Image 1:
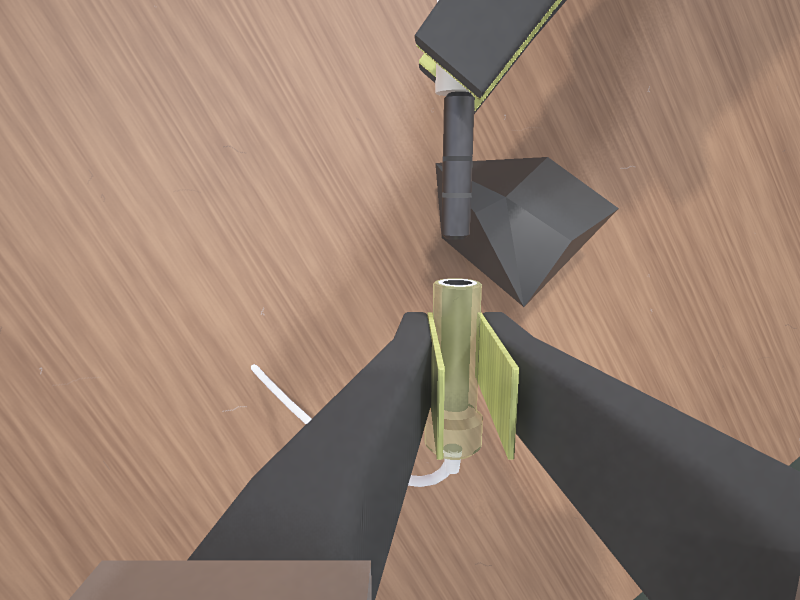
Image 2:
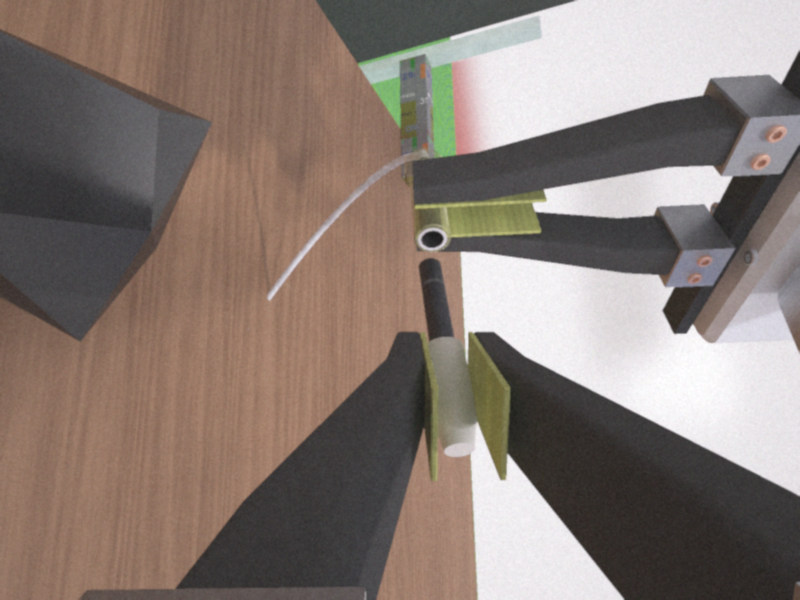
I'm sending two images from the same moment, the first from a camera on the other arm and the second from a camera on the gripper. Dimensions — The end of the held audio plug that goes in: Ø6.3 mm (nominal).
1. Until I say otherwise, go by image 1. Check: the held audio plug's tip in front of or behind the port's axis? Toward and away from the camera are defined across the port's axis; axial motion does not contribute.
behind

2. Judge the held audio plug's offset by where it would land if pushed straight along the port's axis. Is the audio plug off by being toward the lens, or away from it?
Away from the lens, 1.5 mm.

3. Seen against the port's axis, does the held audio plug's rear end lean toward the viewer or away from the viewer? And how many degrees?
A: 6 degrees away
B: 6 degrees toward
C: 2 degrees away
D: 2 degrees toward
D

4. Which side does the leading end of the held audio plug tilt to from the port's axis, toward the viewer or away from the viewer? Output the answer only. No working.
away

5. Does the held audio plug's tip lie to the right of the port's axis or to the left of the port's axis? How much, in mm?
left, 0.7 mm

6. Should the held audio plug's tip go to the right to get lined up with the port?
yes

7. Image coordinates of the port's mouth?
(457, 282)

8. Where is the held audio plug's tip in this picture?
(455, 238)

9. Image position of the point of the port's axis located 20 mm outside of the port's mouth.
(460, 191)

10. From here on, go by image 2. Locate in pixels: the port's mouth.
(432, 239)

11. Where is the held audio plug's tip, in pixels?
(429, 263)

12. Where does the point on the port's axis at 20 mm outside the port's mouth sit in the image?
(438, 288)

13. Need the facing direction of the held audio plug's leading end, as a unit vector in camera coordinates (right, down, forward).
[-0.08, -0.74, 0.67]

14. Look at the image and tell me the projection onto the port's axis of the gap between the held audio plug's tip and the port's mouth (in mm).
9.8 mm

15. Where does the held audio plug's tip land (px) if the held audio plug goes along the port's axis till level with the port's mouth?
(427, 241)

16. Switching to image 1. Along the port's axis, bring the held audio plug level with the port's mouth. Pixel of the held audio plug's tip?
(454, 281)
